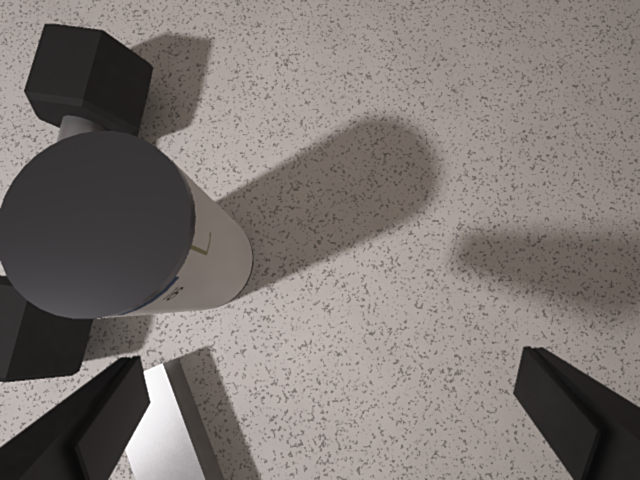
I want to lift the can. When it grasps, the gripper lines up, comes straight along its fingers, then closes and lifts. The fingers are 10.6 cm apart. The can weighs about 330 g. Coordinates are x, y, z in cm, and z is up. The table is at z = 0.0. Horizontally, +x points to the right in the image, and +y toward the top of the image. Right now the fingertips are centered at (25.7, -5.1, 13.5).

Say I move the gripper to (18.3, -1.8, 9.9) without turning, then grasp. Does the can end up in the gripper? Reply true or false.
true

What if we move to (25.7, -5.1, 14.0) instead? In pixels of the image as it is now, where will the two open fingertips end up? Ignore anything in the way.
(136, 383) and (528, 373)

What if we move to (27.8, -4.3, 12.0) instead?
(234, 343) and (554, 335)

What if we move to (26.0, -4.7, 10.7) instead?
(191, 350) and (482, 343)

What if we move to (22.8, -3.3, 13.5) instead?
(54, 314) and (415, 306)

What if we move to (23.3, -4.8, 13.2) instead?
(71, 367) and (432, 358)

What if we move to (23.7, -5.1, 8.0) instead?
(161, 352) and (403, 346)

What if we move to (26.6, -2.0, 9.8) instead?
(219, 278) and (481, 272)
